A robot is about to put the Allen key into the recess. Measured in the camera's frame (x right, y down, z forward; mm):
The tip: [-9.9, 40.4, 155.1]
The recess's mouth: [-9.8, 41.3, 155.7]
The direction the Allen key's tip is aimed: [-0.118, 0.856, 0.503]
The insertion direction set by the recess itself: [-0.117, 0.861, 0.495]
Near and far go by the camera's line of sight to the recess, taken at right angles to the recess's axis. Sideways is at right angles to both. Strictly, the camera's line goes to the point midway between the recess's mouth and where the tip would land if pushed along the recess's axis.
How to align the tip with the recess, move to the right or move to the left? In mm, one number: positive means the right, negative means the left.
0.2
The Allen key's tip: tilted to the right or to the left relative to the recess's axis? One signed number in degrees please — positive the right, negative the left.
0
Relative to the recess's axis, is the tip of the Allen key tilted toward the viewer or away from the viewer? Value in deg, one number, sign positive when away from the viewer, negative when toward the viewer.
1
